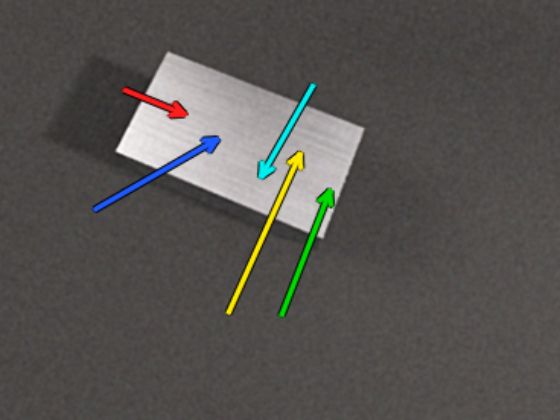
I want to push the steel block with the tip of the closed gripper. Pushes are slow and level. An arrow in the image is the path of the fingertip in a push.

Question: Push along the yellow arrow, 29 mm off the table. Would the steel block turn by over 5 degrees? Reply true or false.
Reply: true
